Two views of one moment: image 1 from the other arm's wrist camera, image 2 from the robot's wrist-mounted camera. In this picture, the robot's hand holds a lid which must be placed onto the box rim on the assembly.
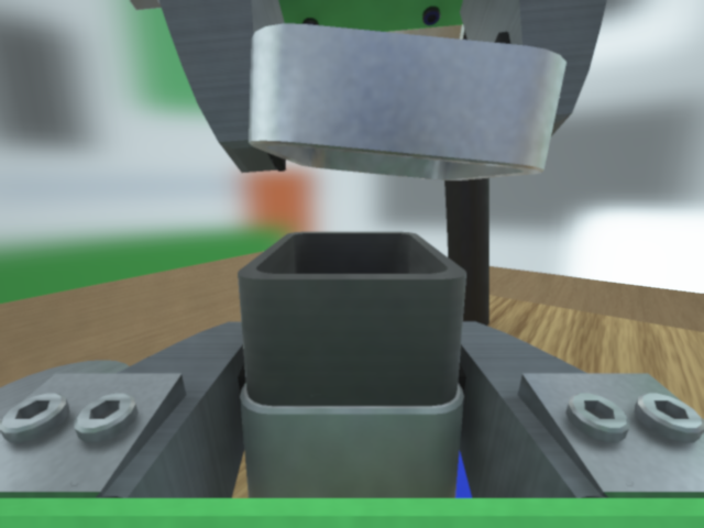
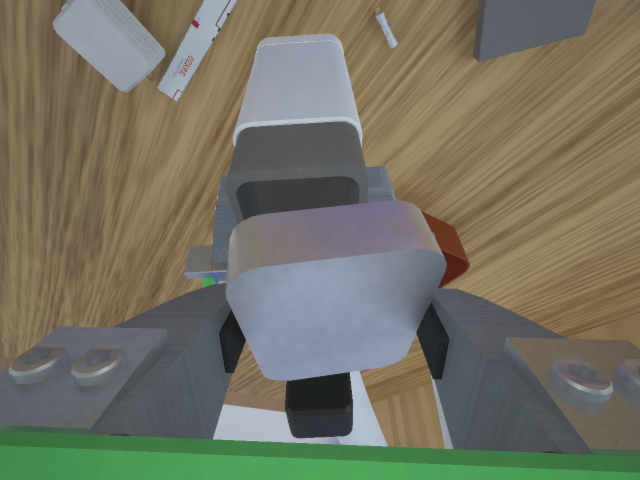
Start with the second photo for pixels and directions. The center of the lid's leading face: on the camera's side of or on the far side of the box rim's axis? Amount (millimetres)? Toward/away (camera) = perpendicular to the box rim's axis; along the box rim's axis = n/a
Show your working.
The second photo: leading end at (328, 286), box rim at (303, 239)
The first photo: leading end at (384, 168), box rim at (351, 247)
Let g be the gap along the axis, d the offset away from the second photo's camera, and s the offset to the right in the second photo
s ≈ 6.4 mm
In the second photo it looks 12.2 mm out along the axis: 0.75 g + 0.66 d - 0.03 s = 12.2
In the first photo it looks 15.7 mm out along the axis: 0.98 g - 0.18 d - 0.01 s = 15.7
Solving: g = 16.2 mm, d = 0.4 mm
Answer: Far side, 0.4 mm
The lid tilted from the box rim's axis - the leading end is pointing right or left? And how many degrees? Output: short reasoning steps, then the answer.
Leading end at (328, 286)
10 mm back along its center line: (334, 321)
If it were straight, that would be at (331, 322)
The difference has a component of 3.9 px right
At about 4.19 px/mm, that's 3.9 / 4.19 = 0.9 mm
Its tail end leans asin(0.9 / 10) = 5° that way, so its leading end points left
Answer: Left, 5°
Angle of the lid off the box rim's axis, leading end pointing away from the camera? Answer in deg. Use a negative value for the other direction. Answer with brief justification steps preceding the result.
If it were straight, the lid would be seen about 57° from end-on
It's seen about 57° from end-on
Its tail end leans 57 - 57 = 0°
Answer: 0
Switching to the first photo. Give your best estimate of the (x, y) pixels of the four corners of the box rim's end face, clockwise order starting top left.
(227, 279), (290, 231), (413, 231), (476, 279)
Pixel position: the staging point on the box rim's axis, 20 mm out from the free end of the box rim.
(351, 148)
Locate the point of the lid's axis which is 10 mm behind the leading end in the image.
(390, 115)
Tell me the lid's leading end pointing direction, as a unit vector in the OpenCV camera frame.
[-0.09, 0.97, 0.22]
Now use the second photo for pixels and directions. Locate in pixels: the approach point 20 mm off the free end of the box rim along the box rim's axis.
(303, 299)
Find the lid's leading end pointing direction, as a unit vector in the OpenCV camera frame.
[-0.13, -0.74, 0.66]
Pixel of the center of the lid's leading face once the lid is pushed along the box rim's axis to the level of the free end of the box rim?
(325, 239)
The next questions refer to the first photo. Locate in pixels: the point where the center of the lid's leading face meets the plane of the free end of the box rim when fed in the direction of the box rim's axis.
(382, 248)
